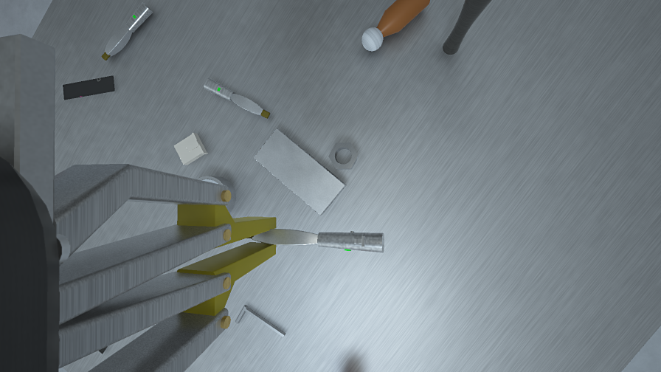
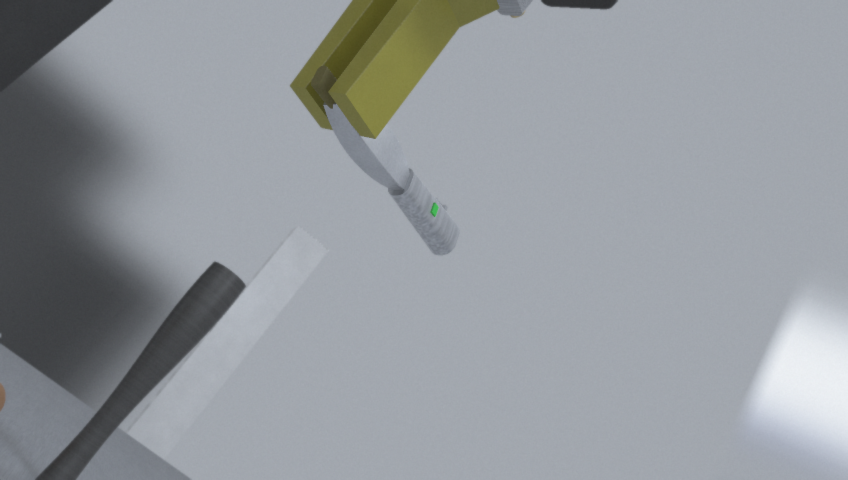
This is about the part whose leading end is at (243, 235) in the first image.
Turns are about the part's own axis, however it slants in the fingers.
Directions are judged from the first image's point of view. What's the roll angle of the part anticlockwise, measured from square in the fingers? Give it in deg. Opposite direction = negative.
-13
